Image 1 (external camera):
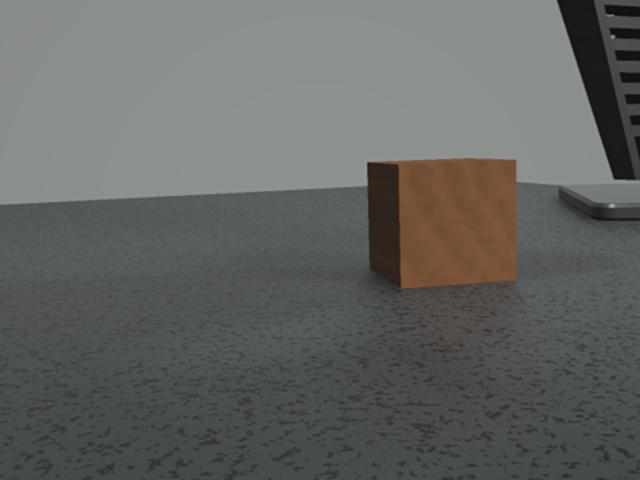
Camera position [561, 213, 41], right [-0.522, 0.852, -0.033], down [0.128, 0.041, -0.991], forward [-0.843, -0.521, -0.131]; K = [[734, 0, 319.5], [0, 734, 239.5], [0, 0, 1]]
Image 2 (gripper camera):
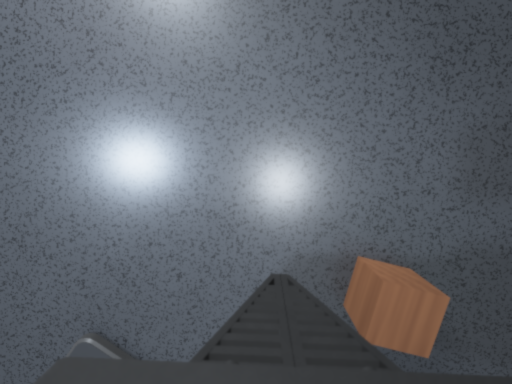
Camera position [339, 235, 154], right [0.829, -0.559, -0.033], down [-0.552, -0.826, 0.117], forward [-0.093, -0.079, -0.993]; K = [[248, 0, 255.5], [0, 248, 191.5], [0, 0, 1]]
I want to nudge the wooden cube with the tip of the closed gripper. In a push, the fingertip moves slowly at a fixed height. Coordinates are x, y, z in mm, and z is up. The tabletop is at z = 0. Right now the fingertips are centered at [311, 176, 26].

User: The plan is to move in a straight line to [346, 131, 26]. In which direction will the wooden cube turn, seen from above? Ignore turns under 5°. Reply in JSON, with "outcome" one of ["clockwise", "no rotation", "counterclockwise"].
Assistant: {"outcome": "counterclockwise"}

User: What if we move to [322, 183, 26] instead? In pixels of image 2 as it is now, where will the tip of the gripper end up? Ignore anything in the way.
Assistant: [290, 262]
